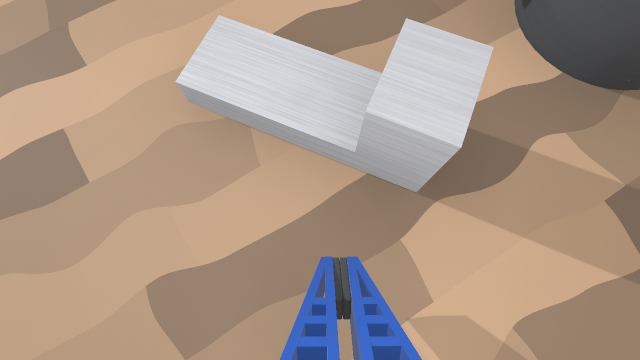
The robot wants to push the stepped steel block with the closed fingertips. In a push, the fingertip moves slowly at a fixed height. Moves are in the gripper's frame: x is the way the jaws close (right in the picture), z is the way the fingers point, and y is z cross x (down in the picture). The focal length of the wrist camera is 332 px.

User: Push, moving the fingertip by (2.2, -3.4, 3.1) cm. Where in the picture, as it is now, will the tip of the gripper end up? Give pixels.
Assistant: (397, 134)

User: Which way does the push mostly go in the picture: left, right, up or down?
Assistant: up

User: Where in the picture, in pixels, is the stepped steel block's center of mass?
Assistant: (345, 102)

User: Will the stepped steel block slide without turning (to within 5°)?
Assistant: No

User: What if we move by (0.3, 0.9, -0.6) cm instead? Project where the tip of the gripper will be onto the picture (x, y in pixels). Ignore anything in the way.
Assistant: (349, 301)
